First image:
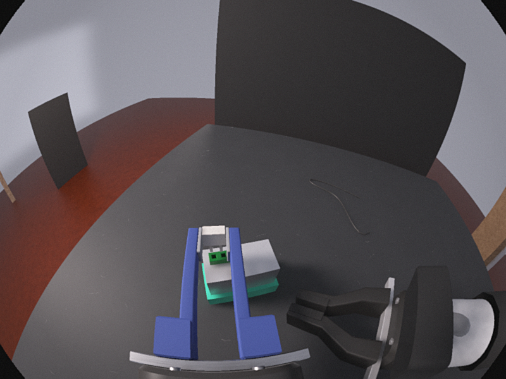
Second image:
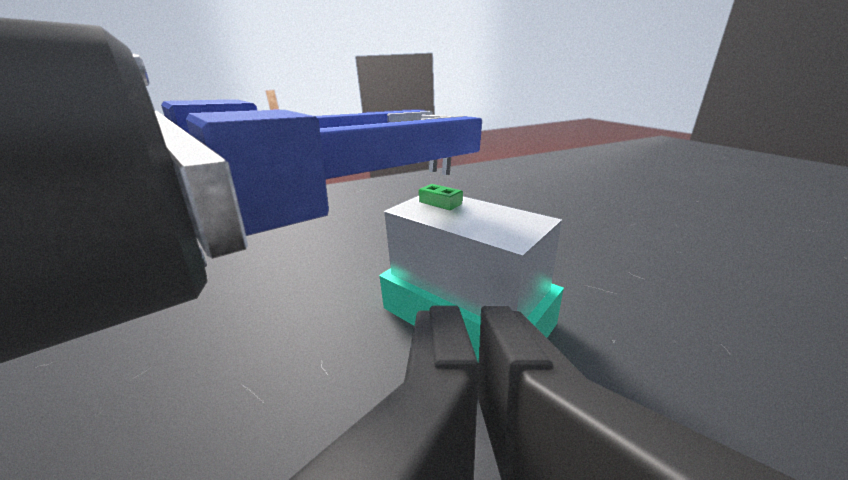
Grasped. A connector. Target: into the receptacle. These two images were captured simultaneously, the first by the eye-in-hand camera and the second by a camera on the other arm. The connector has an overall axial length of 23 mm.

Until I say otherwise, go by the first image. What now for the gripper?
Swing the connector's tail end 10° towards the camera, pivoting on its tip. Turn it 8° counterclockwise, as seen from its tail end. Shift the connector 1.3 mm right and 1.1 mm towards the camera. Then guide it straight in.
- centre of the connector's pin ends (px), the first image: (216, 250)
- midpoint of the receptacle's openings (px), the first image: (218, 255)
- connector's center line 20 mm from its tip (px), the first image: (213, 232)
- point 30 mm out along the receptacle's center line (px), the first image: (216, 234)
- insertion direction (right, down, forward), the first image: [-0.08, 0.77, 0.63]
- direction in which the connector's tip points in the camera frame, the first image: [-0.03, 0.87, 0.49]
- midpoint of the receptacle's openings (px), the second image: (440, 189)
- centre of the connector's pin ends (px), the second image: (439, 173)
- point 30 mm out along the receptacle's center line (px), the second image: (438, 115)
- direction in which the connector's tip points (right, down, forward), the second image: [-0.07, 0.94, 0.34]
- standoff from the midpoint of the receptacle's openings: 6.7 mm
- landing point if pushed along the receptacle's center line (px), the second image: (439, 188)
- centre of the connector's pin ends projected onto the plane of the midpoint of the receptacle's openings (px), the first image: (217, 254)

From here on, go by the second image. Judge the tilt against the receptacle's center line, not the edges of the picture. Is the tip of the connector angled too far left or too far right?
Too far left
